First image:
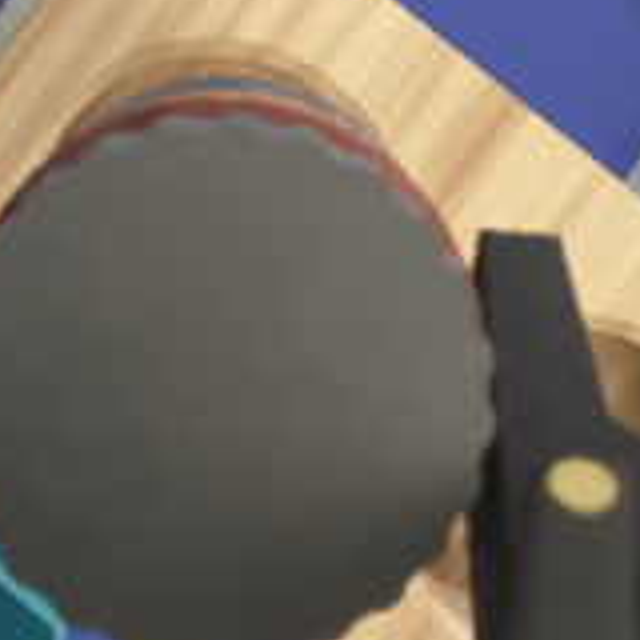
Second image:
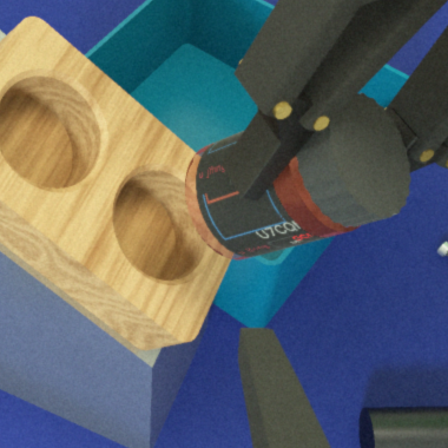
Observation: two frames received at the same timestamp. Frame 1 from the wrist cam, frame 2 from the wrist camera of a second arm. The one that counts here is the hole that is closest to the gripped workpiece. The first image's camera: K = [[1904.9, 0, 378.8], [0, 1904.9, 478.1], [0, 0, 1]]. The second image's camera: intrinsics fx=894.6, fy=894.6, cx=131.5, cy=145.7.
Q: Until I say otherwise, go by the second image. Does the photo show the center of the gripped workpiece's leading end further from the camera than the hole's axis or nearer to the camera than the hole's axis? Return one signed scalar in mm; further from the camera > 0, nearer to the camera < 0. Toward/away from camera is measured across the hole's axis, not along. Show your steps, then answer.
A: Leading end at (224, 202), hole at (165, 223)
Gap along the axis ≈ 31.1 mm
Pushed straight in, it lands at (170, 223)
Its miss has a component of 3.9 px further from the camera
Scale that way ≈ 2.24 px/mm
Offset = 3.9 / 2.24 = 1.7 mm
=> 1.7
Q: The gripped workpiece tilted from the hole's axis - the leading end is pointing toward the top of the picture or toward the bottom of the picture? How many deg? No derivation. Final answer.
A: Up, 2 deg
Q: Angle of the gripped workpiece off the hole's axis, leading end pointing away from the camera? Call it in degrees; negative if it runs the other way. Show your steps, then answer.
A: If it were straight, the gripped workpiece would be seen about 41° from end-on
It's seen about 48° from end-on
Its back end leans 48 - 41 = 7° further from the camera, so its leading end points nearer to the camera
=> -7
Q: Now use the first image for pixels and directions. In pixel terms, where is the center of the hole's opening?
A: (213, 239)
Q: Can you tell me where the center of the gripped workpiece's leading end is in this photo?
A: (228, 278)
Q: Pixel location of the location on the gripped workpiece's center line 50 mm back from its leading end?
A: (221, 381)
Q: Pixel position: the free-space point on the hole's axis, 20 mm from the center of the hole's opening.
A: (234, 264)
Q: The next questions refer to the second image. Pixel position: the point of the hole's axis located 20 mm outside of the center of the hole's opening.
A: (199, 209)
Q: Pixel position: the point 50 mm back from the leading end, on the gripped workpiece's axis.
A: (347, 161)
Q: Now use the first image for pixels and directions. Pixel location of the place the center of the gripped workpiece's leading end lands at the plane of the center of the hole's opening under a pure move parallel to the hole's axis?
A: (196, 237)
